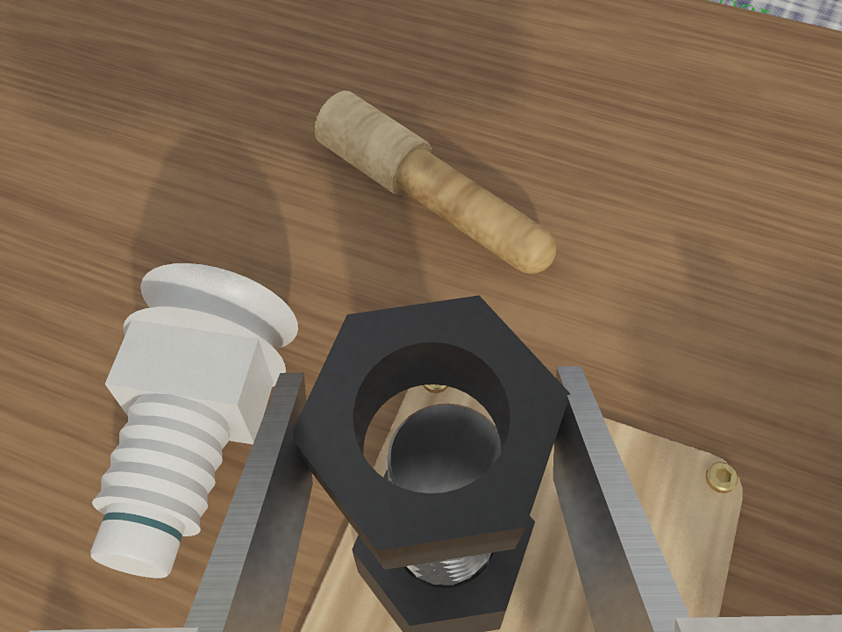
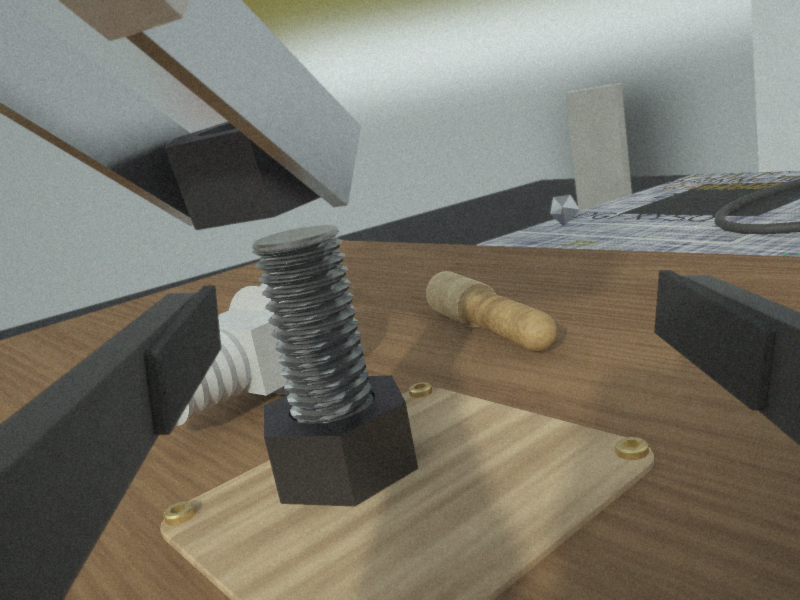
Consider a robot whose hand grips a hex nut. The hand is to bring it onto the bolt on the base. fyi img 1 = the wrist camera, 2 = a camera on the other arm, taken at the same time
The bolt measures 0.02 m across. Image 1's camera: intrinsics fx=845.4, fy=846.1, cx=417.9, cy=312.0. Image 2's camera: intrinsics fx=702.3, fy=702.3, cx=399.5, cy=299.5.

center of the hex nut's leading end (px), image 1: [432, 449]
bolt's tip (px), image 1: [447, 456]
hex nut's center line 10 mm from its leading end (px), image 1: [431, 430]
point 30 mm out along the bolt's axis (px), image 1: [451, 366]
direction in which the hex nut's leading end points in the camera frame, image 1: [0.02, 0.41, 0.91]
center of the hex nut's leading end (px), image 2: [271, 200]
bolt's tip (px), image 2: [294, 234]
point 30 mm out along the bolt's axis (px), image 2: [264, 94]
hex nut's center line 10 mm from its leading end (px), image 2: [256, 154]
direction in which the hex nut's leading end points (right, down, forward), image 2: [0.24, 0.90, 0.36]
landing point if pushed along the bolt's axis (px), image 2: [279, 237]
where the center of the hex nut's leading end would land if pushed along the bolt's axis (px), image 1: [432, 470]
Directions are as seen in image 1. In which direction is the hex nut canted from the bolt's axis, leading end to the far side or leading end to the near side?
far side
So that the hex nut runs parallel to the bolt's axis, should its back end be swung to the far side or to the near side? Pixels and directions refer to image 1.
far side
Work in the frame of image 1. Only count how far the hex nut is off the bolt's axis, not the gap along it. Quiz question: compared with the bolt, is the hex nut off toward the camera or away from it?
Toward it
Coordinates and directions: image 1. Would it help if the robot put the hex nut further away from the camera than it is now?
Yes
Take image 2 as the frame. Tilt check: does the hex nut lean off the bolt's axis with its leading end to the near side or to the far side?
far side
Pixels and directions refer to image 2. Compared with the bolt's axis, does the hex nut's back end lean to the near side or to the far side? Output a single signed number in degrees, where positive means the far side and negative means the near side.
-6
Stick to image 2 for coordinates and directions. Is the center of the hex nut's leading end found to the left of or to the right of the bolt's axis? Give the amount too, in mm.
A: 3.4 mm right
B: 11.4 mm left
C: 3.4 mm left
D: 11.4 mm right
C
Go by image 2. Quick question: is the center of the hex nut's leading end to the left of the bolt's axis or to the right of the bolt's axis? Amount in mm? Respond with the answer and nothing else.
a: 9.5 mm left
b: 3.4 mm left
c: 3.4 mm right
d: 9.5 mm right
b
